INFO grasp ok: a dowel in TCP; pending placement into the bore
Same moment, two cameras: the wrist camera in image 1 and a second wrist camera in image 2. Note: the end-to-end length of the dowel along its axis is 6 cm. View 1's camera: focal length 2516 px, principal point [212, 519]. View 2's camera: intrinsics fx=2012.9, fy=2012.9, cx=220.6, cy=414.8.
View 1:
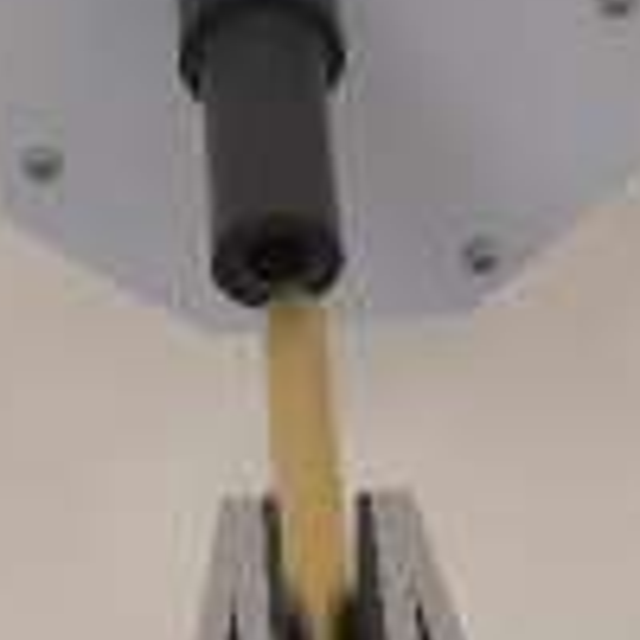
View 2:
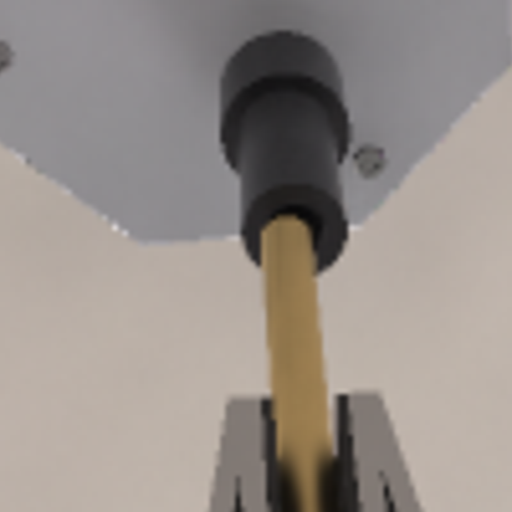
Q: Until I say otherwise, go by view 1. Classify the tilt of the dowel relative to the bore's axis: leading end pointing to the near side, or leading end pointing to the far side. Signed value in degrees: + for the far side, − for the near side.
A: +9
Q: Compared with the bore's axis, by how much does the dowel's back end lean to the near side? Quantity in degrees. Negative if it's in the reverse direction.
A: +9
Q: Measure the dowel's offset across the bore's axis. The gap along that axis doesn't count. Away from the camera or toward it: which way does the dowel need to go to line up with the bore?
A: toward
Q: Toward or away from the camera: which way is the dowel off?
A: Away from the camera
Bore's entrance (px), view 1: [277, 262]
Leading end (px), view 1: [293, 315]
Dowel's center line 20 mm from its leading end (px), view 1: [305, 465]
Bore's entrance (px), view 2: [294, 232]
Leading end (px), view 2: [286, 237]
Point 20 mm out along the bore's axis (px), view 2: [303, 318]
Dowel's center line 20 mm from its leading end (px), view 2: [295, 353]
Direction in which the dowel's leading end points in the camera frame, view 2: [-0.02, -0.63, 0.78]
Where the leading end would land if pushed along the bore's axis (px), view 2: [284, 218]
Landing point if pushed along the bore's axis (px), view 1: [290, 276]
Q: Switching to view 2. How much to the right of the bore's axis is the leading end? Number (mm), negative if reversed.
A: -1
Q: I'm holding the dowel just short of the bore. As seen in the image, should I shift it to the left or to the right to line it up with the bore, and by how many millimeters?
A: To the right, 1 mm
